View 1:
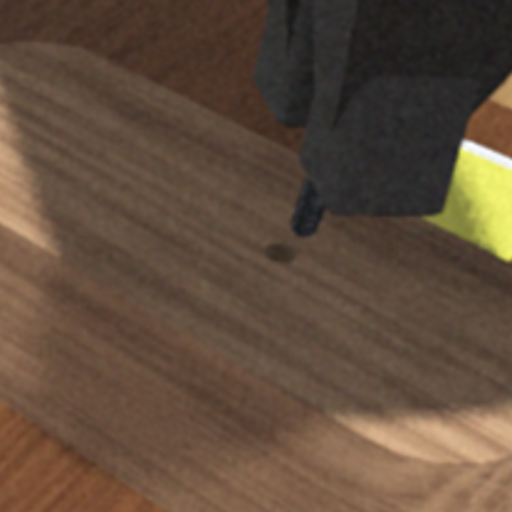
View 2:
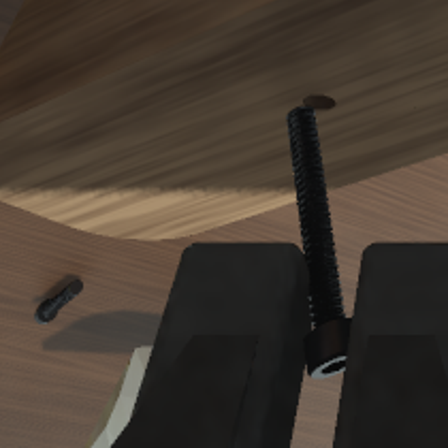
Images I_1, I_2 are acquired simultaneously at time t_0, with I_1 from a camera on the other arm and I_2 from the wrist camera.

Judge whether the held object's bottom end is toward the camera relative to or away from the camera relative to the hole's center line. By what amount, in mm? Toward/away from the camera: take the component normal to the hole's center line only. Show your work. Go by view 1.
View 1: tip at (303, 227), hole at (280, 252)
View 2: tip at (300, 112), hole at (319, 102)
Let g be the gap along the axis, d the offset away from view 1's camera, and s the offset to the right in view 1
s ≈ 2.0 mm
In view 1 it looks 3.0 mm out along the axis: 0.83 g + 0.56 d = 3.0
In view 2 it looks -1.7 mm across the axis (right is positive): -0.99 d + 0.13 s = -1.7
Solving: g = 2.3 mm, d = 2.0 mm
So: 2.0 mm away
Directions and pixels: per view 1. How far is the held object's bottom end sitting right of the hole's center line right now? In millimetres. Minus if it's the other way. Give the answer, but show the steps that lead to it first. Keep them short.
Tip at (303, 227), hole at (280, 252)
Gap along the axis ≈ 2.2 mm
Pushed straight in, it lands at (300, 244)
Its miss has a component of 18.9 px right
Scale that way ≈ 9.61 px/mm
Offset = 18.9 / 9.61 = 2.0 mm
So: +2.0
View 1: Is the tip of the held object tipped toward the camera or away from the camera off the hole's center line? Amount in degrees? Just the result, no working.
19° away
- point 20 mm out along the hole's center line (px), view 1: (303, 86)
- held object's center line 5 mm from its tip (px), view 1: (313, 198)
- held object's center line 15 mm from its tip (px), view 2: (322, 270)
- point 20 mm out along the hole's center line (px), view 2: (274, 328)
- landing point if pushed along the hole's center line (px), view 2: (304, 91)
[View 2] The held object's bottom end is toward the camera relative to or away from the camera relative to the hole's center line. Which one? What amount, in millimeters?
2.2 mm toward
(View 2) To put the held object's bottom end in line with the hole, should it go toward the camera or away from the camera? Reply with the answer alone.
away
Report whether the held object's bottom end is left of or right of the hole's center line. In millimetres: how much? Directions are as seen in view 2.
1.7 mm left
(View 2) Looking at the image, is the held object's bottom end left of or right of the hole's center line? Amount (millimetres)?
1.7 mm left
